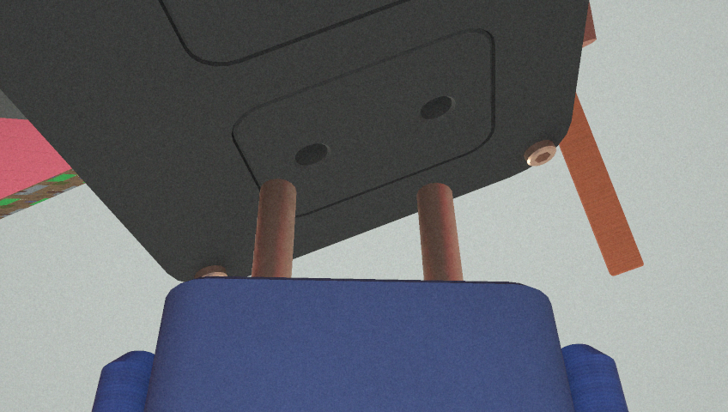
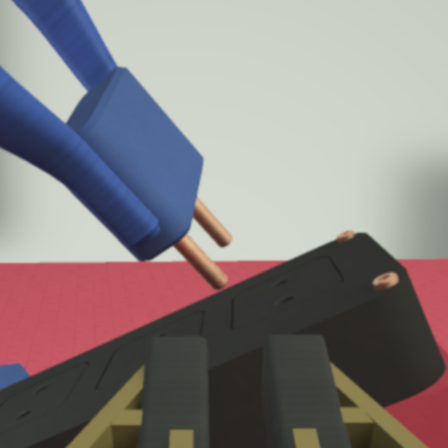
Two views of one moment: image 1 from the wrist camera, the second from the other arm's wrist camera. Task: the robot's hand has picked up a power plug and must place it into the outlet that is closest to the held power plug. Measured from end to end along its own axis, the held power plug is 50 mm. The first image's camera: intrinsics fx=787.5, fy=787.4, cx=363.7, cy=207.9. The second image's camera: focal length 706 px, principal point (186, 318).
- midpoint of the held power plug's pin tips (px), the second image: (224, 262)
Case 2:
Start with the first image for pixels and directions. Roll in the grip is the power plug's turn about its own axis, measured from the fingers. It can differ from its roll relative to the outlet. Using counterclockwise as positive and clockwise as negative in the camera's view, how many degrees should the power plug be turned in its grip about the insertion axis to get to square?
+3°
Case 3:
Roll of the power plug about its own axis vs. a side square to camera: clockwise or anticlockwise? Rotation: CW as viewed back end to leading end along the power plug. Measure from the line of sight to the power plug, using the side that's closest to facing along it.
clockwise
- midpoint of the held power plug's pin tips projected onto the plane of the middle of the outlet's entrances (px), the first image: (322, 105)
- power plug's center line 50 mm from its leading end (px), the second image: (84, 109)
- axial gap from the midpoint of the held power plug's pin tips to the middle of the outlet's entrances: 13.9 mm
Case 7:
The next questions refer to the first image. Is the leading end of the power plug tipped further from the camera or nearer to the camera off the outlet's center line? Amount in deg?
further, 16°
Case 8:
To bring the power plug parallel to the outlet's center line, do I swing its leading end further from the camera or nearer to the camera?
nearer
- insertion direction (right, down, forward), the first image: [-0.32, -0.81, 0.49]
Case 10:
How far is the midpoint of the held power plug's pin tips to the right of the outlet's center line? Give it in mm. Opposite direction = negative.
-5.1
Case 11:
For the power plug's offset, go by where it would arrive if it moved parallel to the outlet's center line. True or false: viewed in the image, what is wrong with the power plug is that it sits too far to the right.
False
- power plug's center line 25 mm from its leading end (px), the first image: (359, 369)
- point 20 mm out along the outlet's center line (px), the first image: (425, 250)
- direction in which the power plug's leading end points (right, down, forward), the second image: [0.64, 0.64, 0.42]
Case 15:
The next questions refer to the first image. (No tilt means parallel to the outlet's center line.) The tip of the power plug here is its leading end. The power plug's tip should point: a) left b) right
a
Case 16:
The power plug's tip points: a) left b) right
b
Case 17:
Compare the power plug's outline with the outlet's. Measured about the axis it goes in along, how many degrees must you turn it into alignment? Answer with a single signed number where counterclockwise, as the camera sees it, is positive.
+14 degrees
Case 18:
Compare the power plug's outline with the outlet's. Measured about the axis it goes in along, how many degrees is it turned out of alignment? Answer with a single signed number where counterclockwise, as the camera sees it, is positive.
-14 degrees
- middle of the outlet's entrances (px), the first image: (374, 133)
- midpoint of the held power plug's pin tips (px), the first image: (356, 190)
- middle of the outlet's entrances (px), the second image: (283, 290)
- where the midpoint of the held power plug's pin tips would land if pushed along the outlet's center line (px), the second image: (247, 311)
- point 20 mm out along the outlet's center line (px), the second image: (251, 220)
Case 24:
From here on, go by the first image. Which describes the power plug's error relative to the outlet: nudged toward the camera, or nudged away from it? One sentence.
It's nudged toward the camera.
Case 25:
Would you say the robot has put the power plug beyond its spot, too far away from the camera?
No
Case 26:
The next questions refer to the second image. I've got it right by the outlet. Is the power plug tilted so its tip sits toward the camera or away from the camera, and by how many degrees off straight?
Tip away from the camera, 15°
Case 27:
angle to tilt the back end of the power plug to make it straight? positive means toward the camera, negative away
-15°
